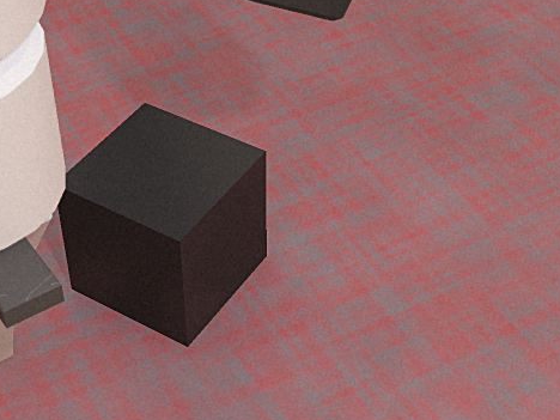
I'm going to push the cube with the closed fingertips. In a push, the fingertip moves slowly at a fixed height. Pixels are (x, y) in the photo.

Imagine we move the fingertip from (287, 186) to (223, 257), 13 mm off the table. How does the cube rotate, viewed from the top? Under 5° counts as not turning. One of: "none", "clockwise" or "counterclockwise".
clockwise
